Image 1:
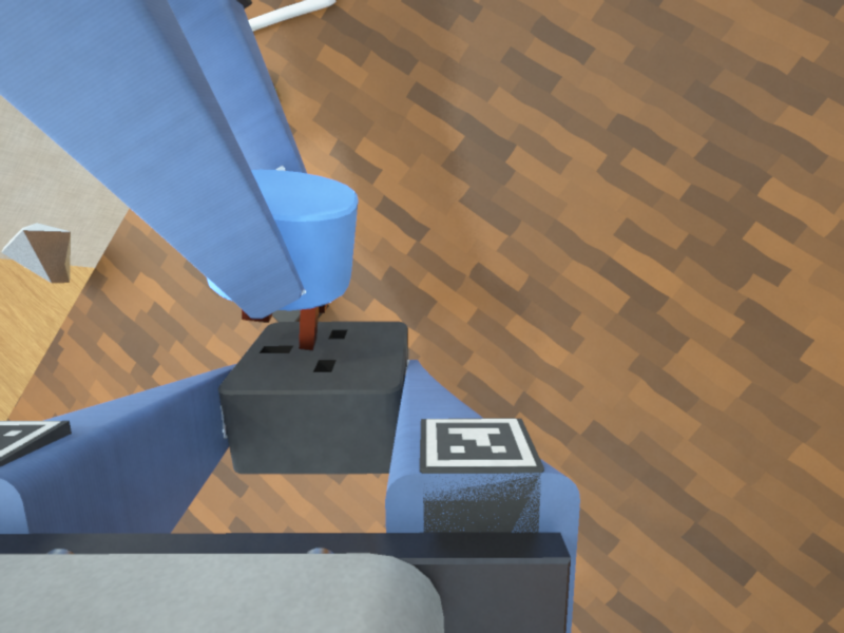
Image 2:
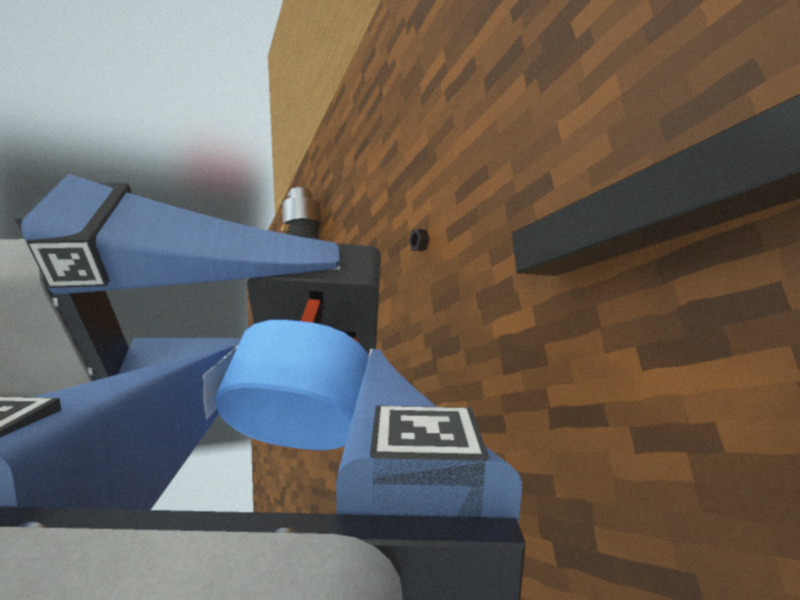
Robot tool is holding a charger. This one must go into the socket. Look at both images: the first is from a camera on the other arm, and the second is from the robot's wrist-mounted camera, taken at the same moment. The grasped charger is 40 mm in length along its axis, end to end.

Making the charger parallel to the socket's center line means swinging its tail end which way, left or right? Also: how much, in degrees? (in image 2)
4 deg right
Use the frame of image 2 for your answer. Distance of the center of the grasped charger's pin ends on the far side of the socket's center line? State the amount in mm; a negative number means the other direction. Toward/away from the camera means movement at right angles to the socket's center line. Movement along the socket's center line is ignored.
-5.4
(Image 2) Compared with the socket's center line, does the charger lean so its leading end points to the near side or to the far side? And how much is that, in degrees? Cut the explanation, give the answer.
11 deg to the near side
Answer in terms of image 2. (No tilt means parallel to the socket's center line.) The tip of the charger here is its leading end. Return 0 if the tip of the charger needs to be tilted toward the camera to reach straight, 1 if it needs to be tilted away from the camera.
1
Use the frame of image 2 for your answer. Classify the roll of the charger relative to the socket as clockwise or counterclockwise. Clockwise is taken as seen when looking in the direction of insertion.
counterclockwise
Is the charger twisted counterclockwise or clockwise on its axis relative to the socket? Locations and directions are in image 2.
counterclockwise
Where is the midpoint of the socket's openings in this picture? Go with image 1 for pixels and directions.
[301, 349]
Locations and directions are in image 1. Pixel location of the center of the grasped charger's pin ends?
[282, 322]
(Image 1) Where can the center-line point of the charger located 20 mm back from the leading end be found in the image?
[283, 261]
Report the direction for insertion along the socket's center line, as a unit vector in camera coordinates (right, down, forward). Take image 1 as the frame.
[0.01, 0.93, 0.37]
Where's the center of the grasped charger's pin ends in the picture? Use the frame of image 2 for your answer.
[318, 320]
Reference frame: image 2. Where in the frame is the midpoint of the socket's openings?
[317, 316]
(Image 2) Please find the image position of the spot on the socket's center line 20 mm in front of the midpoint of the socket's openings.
[309, 353]
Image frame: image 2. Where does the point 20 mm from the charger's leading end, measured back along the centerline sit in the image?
[303, 366]
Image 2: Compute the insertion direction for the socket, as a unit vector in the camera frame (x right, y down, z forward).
[0.00, -0.62, 0.79]
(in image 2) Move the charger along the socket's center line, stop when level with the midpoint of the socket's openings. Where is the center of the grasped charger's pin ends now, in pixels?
[321, 306]
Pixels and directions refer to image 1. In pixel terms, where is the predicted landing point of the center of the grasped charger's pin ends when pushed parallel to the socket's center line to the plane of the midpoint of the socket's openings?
[285, 346]
